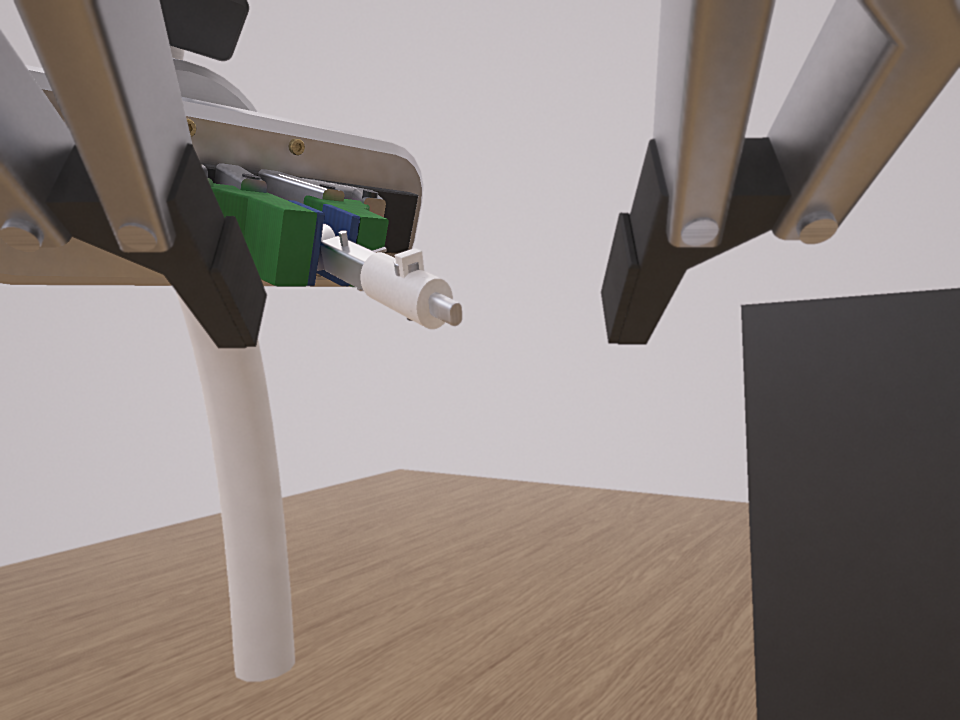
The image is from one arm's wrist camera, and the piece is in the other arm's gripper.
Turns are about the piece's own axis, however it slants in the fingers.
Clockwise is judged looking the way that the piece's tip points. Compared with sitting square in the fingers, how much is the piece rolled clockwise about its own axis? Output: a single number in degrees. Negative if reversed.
19
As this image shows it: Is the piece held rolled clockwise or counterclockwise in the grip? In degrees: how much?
19° counterclockwise
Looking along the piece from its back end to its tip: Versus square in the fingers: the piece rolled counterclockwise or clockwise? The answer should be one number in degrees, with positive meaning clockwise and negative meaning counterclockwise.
19
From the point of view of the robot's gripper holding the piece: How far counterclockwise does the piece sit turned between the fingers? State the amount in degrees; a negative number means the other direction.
-19
